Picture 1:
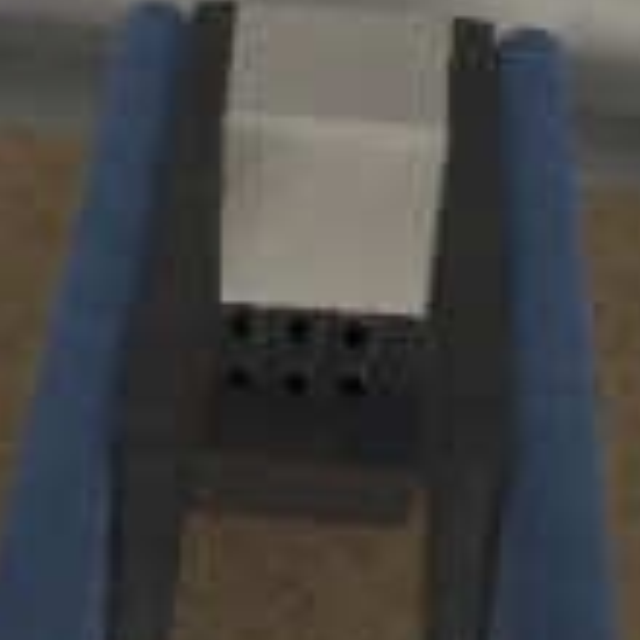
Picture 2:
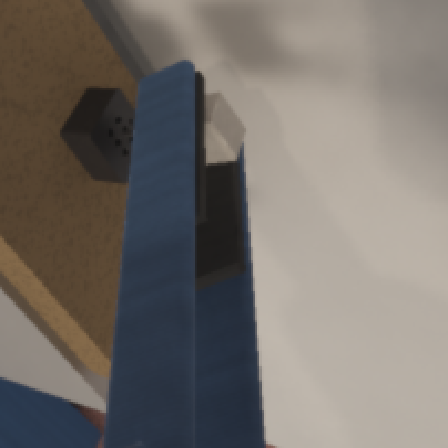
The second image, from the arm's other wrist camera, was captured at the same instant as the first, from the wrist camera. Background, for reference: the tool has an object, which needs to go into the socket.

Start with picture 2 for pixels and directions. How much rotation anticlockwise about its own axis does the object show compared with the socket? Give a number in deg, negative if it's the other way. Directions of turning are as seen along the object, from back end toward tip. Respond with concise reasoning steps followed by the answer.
Across its tip, its midline runs from (126, 127) to (144, 150)
Matched to the socket, that would run from (126, 127) to (145, 150)
So it's rolled about 2° clockwise
Final answer: -2

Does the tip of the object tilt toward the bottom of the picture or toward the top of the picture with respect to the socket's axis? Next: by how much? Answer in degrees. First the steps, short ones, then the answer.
Tip at (135, 139)
10 mm back along its center line: (184, 132)
If it were straight, that would be at (184, 143)
The difference has a component of 11.3 px toward the top of the picture
At about 6.58 px/mm, that's 11.3 / 6.58 = 1.7 mm
Its back end leans asin(1.7 / 10) = 10° that way, so its tip points toward the bottom of the picture
Final answer: down, 10°

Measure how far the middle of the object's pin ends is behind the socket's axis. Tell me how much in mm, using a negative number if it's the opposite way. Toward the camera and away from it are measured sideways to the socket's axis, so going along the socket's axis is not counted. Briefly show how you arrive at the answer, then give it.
Picture 2: tip at (135, 139), socket at (122, 136)
Picture 1: tip at (320, 328), socket at (299, 353)
Let g be the gap along the axis, d the offset away from picture 2's camera, and s the offset downward in picture 2
s ≈ 0.3 mm
In picture 2 it looks 2.3 mm out along the axis: 0.77 g + 0.64 d = 2.3
In picture 1 it looks 0.6 mm across the axis (right is positive): 0.65 d + 0.76 s = 0.6
Solving: g = 2.5 mm, d = 0.6 mm
Final answer: +0.6
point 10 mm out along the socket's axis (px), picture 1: (331, 252)
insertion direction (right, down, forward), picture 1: [-0.17, 0.61, 0.78]
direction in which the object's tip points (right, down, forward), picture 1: [-0.07, 0.72, 0.69]
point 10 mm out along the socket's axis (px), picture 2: (170, 140)
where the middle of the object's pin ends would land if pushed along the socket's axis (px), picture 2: (124, 138)
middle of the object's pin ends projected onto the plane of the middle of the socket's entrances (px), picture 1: (312, 352)
